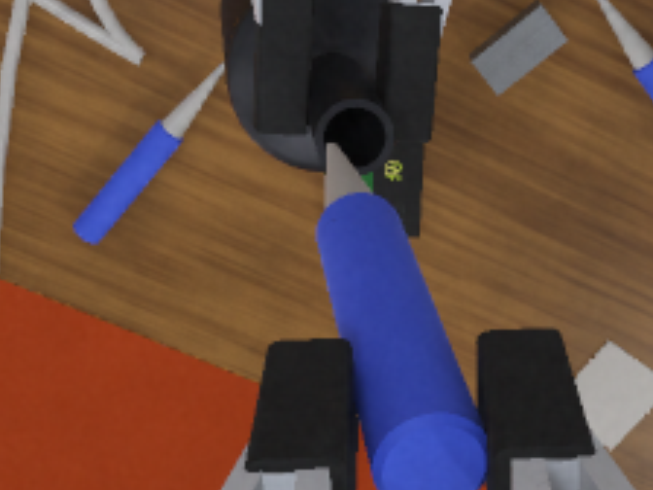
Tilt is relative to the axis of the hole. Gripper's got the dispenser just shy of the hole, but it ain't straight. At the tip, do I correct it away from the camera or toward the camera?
Away
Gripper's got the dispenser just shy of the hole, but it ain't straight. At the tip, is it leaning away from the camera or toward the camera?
Toward
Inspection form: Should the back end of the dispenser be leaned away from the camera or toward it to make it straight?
The back end should be leaned 3° toward the camera.
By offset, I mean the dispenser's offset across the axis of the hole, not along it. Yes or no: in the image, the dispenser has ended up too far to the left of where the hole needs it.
Yes
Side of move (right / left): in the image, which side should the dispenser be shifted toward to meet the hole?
Right
